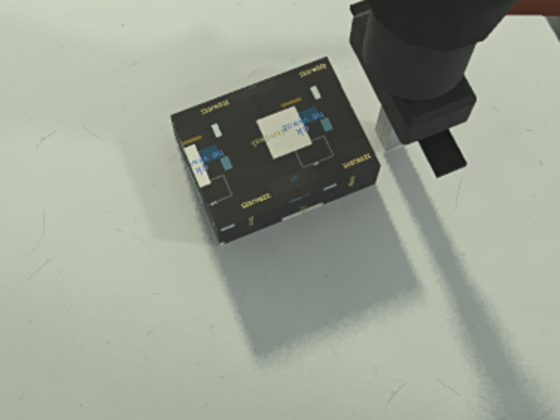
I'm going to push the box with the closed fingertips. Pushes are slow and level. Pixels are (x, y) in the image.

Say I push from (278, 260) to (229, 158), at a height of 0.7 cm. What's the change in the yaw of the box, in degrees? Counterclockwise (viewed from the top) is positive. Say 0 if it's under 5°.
-35
